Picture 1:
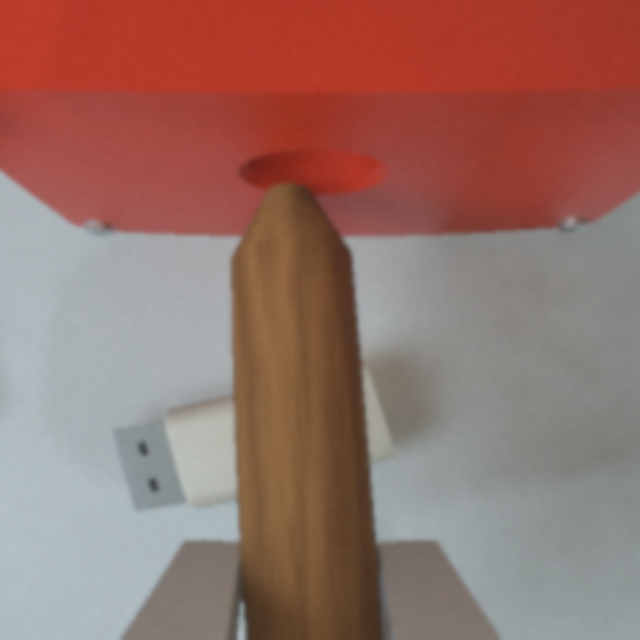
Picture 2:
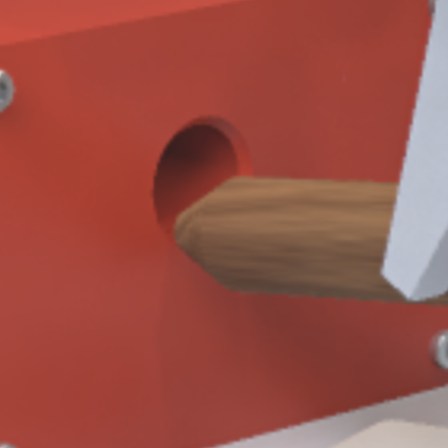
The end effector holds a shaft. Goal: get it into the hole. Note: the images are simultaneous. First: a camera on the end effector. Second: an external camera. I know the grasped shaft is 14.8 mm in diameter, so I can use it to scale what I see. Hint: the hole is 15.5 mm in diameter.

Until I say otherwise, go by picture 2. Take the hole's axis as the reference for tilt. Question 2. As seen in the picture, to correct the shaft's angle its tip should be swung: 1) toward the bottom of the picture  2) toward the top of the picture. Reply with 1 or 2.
2
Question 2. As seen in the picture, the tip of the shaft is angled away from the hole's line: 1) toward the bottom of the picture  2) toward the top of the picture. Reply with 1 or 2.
1
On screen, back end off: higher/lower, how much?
Higher, 7°
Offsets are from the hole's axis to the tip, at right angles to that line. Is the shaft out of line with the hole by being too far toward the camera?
Yes
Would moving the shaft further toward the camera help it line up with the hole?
No
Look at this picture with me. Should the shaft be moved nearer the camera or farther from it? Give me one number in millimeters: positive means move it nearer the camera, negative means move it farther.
-1.2 mm
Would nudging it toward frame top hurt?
No
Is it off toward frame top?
No
